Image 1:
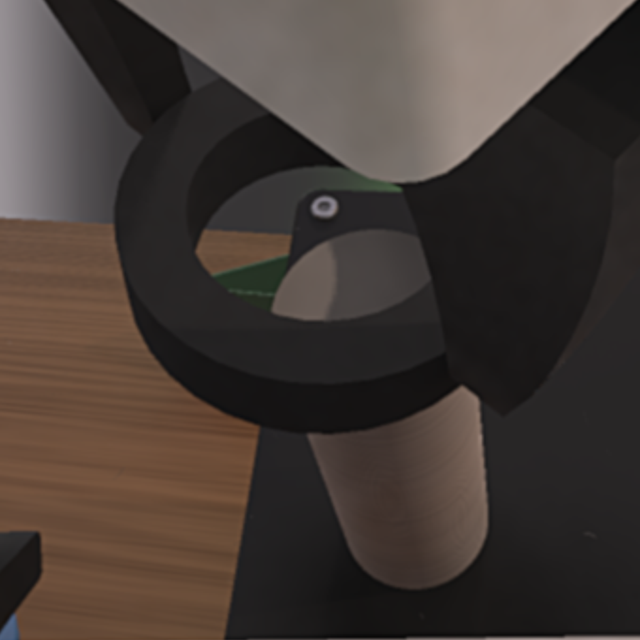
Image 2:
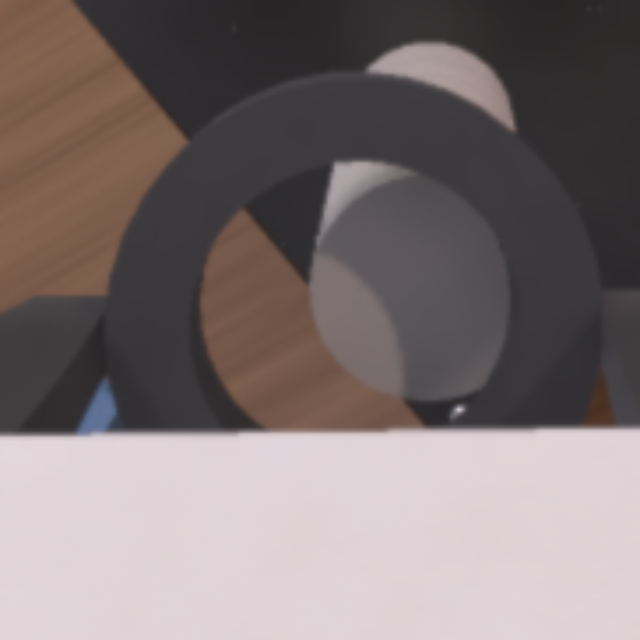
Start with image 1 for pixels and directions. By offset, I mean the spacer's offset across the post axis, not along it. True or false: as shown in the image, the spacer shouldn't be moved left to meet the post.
True

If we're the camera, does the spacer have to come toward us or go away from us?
toward us

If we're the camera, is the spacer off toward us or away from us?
away from us

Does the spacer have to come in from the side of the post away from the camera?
Yes

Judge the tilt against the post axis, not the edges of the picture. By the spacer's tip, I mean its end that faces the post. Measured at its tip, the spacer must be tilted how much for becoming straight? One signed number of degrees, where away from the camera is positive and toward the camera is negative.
+2°

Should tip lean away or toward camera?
away

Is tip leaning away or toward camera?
toward

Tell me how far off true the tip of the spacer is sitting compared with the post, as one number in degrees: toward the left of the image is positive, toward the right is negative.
9°

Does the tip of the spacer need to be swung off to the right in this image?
Yes.

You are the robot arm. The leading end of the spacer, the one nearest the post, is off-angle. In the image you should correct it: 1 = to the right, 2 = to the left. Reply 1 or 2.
1
